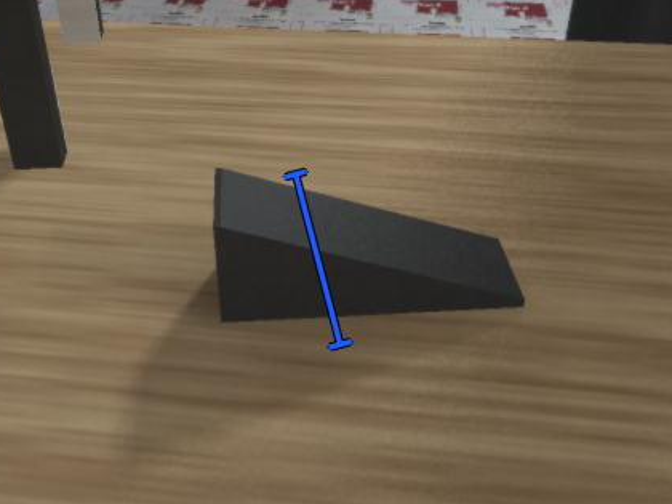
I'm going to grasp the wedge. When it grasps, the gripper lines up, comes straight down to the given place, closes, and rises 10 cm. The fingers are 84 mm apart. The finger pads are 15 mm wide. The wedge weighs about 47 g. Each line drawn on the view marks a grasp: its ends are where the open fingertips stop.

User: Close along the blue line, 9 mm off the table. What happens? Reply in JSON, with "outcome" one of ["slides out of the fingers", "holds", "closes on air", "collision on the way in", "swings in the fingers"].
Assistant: {"outcome": "holds"}
